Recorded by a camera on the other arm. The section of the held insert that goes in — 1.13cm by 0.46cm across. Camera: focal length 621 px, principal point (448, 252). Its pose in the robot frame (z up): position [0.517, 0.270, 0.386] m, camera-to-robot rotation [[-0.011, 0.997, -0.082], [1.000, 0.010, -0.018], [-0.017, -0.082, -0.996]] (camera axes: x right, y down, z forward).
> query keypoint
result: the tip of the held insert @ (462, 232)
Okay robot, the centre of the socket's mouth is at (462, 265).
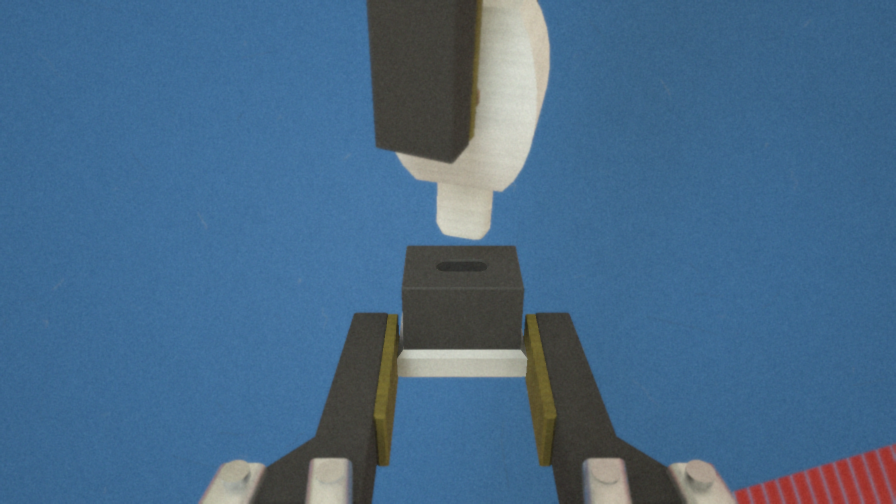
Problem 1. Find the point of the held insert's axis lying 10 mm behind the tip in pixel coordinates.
(465, 191)
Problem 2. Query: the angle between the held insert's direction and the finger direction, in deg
0
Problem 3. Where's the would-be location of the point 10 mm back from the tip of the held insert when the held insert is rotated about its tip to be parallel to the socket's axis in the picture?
(463, 188)
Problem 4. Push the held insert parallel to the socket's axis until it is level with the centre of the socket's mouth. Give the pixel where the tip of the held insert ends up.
(462, 275)
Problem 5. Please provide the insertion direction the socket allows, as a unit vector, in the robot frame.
[0.83, 0.00, -0.55]
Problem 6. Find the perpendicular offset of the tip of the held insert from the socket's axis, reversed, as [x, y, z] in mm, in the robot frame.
[-2.6, 0.0, -3.9]
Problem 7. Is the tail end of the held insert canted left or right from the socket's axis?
right
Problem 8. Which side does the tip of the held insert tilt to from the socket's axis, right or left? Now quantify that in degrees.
2° left
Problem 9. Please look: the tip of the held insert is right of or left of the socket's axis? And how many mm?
0.1 mm right
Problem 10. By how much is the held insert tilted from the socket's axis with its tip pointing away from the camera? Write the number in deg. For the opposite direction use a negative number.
7
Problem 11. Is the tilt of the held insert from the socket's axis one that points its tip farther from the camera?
yes
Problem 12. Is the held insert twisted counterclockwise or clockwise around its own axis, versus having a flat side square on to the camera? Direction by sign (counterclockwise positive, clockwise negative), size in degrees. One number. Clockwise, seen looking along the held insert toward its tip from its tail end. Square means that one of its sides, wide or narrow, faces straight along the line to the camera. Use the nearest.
-10
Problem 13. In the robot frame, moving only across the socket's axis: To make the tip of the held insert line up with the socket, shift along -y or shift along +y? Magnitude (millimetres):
0.0 mm
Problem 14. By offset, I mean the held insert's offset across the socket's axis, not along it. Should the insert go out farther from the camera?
Yes
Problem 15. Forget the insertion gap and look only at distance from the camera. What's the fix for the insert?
Move it away from the camera.
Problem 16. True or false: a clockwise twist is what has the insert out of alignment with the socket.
True
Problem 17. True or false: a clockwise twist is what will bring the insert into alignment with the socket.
False
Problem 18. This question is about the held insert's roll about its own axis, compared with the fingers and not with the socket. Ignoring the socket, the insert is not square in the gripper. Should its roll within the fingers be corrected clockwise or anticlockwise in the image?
Clockwise
